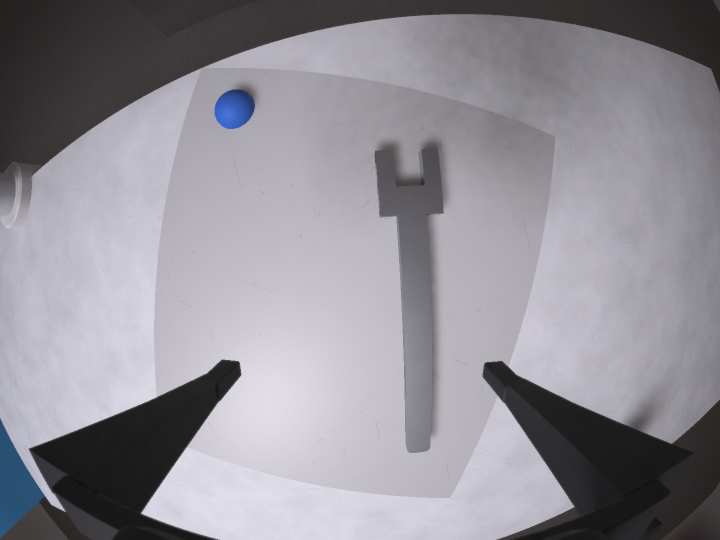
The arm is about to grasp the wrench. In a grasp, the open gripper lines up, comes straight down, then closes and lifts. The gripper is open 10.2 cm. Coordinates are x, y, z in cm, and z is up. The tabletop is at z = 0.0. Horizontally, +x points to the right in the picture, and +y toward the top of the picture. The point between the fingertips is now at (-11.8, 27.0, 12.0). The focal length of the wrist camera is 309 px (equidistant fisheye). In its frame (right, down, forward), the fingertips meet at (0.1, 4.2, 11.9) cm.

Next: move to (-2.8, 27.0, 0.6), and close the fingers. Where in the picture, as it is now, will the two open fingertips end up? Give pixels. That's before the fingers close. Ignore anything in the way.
(412, 306) and (529, 304)

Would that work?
No

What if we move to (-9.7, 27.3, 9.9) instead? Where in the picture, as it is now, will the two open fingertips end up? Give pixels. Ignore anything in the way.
(296, 347) and (505, 343)

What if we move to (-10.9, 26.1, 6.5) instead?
(289, 343) and (461, 343)
